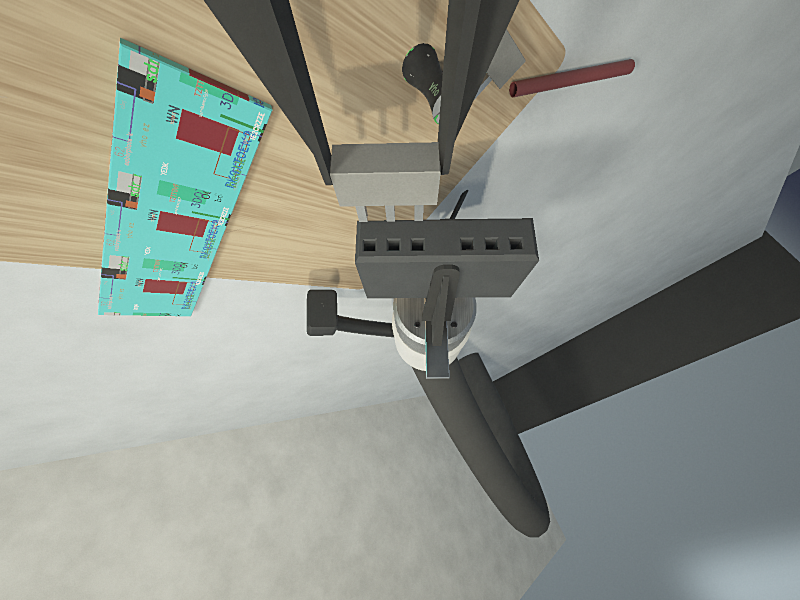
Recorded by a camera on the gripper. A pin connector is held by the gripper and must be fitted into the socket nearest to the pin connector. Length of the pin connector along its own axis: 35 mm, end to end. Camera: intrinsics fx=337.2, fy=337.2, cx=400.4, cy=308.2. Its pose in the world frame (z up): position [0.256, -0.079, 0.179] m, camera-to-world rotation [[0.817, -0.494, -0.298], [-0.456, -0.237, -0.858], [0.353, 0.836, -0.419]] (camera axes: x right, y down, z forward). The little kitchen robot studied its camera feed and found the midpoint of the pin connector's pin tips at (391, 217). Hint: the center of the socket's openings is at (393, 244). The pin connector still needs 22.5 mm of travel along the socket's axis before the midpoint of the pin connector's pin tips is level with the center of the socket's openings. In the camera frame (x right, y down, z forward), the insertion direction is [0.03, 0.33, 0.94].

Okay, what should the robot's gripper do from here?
It's lined up and straight, so guide it straight in.
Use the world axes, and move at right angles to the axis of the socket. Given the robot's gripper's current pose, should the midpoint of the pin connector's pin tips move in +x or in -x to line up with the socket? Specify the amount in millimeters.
0.0 mm
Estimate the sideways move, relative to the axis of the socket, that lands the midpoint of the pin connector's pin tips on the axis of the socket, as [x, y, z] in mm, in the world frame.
[0.0, 0.0, 0.3]
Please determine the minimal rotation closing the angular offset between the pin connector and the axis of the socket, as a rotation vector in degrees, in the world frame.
[0, 0, 0]
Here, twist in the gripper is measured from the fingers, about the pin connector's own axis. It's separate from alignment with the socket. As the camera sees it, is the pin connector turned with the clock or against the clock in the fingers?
with
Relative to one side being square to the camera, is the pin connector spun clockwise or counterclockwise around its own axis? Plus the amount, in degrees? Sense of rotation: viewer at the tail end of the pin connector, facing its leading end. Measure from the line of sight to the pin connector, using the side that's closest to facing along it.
6° clockwise
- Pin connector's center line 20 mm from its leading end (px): (387, 187)
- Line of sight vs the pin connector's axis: 34°
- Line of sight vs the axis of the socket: 30°
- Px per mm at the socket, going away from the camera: 1.8
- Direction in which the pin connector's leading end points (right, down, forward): [0.03, 0.33, 0.94]
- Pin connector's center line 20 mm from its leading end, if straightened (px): (388, 187)
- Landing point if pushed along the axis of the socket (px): (393, 244)
